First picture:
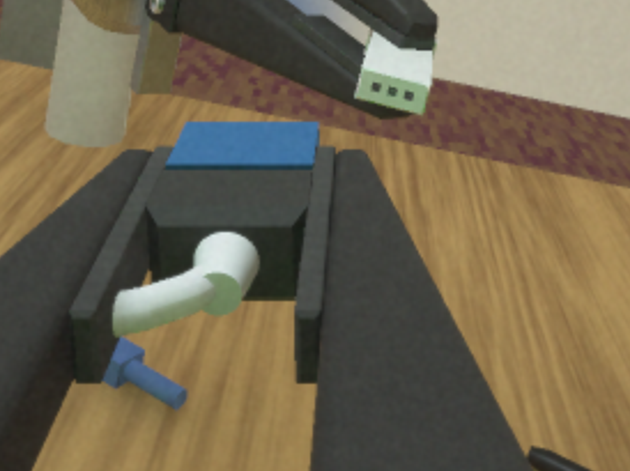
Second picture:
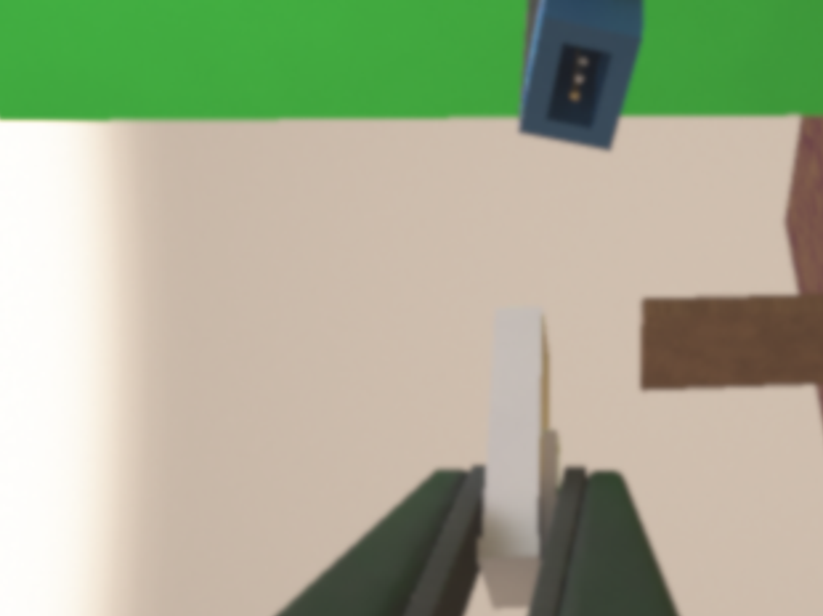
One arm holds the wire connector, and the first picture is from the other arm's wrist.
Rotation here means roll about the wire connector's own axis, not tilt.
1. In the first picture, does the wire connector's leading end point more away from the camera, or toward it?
Toward

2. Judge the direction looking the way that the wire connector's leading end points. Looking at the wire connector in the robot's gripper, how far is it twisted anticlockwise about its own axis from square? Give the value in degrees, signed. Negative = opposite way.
0
